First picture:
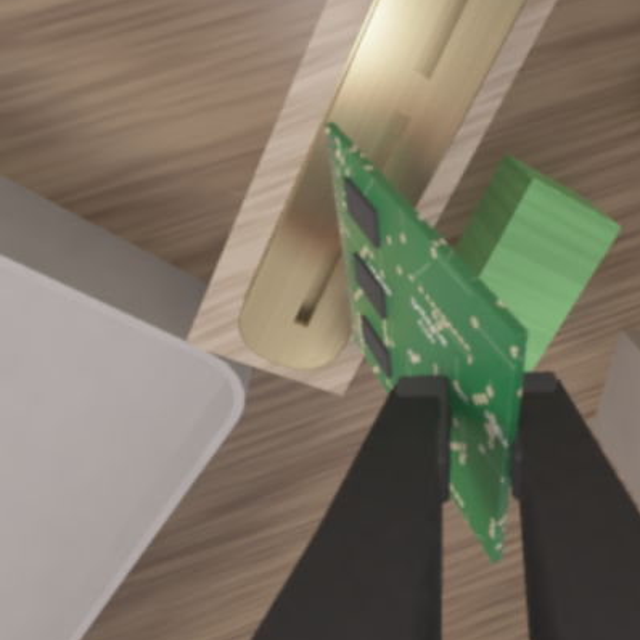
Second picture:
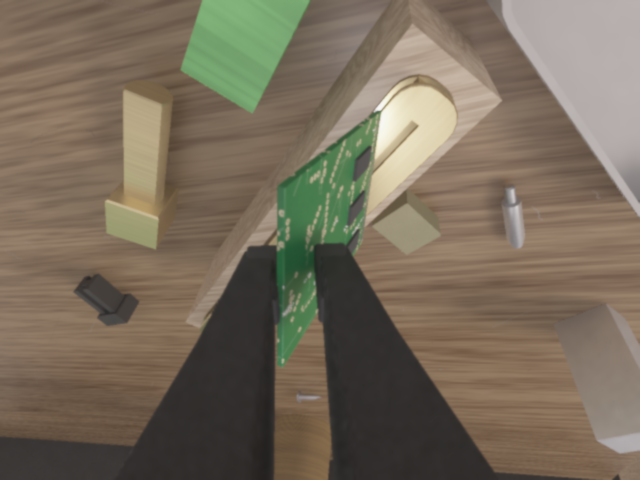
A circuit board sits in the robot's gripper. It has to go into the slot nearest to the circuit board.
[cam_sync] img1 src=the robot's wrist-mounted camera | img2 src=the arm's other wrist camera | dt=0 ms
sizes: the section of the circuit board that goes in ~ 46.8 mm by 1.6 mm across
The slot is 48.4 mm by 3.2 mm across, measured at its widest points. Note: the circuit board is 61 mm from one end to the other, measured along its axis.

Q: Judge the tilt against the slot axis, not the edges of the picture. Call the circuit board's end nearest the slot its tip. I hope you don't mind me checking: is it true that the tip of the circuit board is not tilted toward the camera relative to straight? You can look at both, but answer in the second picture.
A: Yes

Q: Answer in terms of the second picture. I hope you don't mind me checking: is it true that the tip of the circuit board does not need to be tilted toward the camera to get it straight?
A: No

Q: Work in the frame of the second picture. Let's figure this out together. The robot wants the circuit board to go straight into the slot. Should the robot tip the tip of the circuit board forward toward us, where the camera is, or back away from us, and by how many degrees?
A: Forward toward us, 13 degrees.

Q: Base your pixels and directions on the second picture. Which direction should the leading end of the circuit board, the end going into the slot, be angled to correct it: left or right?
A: left

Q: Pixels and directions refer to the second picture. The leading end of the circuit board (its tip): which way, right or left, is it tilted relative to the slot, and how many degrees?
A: Right, 16°

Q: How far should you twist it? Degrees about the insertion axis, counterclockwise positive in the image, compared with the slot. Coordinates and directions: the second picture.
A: -32

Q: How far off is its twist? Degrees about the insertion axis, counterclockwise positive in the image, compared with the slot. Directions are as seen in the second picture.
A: +32

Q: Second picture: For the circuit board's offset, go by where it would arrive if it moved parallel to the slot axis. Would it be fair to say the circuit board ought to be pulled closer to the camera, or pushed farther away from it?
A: pushed

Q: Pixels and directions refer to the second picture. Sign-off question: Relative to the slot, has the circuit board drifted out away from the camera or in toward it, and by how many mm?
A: In toward the camera, 1.5 mm

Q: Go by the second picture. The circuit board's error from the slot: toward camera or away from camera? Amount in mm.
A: Toward camera, 1.5 mm.

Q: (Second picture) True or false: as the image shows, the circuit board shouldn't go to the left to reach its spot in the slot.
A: False
